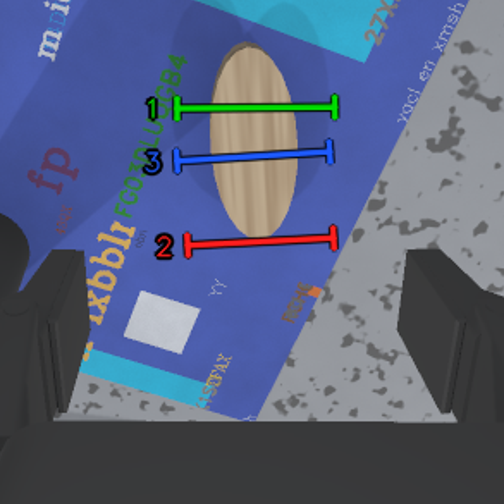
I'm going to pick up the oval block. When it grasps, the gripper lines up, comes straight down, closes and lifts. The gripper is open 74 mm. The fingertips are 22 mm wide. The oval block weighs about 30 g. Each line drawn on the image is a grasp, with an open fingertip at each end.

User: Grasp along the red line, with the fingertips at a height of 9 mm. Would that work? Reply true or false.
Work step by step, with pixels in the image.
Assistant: Open fingertips: (187, 245) and (333, 237)
Way in: clear.
The fingers overlap it by 8 mm from their tips.
They meet a corner or a slope.
That's too steep for friction to hold.
Answer: false
